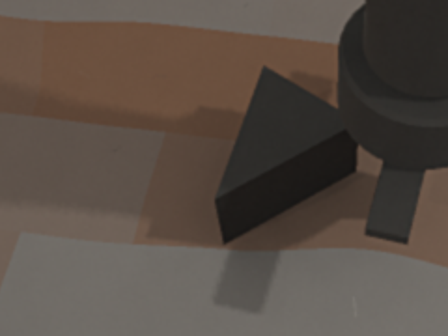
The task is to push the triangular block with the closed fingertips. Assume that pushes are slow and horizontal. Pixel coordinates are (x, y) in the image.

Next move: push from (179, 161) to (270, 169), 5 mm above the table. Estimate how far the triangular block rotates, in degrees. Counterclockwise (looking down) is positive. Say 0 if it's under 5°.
0

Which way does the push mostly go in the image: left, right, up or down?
right
